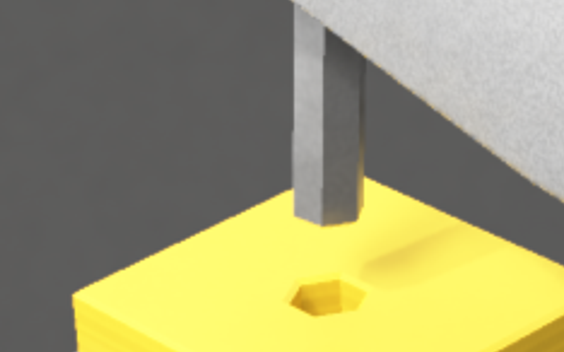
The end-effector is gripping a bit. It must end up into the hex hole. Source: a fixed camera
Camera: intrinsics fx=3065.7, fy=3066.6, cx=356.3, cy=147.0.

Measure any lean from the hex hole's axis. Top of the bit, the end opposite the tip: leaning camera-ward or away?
Away
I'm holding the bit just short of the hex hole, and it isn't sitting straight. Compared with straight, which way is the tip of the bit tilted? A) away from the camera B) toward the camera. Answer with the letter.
B
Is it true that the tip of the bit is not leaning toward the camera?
No
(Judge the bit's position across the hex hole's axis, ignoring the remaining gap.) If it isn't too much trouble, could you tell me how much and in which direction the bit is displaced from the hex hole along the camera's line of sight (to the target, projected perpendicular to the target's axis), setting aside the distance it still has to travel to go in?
0.7 mm toward the camera
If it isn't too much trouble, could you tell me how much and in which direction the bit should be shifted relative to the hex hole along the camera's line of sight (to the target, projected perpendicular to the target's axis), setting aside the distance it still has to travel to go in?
0.7 mm away from the camera
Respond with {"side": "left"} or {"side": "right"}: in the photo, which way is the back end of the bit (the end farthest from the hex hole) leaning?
{"side": "right"}
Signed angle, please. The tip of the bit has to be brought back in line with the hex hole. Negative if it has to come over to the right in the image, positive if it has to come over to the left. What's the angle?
-3.9°
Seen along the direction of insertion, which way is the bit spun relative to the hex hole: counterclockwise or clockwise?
It's spun counterclockwise.
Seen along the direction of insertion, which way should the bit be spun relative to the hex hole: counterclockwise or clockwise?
It should be spun clockwise.
